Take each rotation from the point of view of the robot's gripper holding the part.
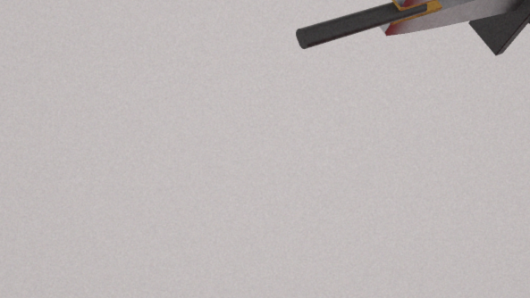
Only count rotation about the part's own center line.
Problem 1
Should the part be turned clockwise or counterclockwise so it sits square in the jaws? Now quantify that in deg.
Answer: clockwise, 22°
